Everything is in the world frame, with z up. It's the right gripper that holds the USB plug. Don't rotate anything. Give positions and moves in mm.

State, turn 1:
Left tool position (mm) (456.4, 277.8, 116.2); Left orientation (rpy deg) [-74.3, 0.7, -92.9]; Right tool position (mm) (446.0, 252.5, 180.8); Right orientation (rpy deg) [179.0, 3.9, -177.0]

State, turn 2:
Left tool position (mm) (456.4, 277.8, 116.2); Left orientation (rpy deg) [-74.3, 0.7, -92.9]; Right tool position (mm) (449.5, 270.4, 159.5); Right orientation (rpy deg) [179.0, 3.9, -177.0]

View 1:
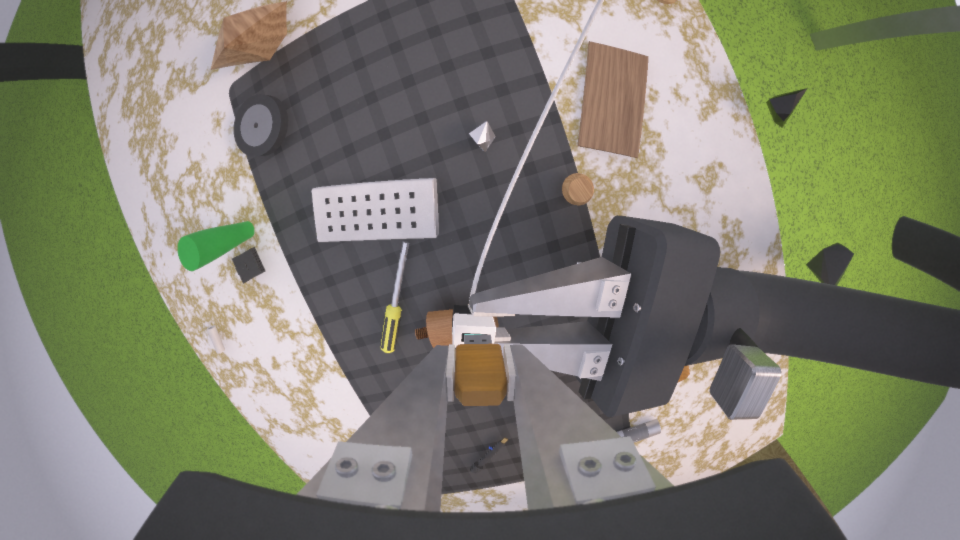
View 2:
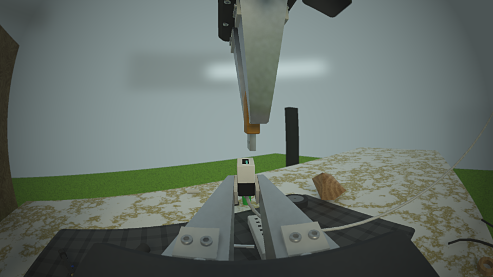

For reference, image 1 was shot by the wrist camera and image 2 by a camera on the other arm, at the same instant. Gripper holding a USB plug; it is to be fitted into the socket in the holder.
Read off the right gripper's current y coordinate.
270.4

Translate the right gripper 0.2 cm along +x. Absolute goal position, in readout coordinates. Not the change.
(451.5, 270.4, 159.5)
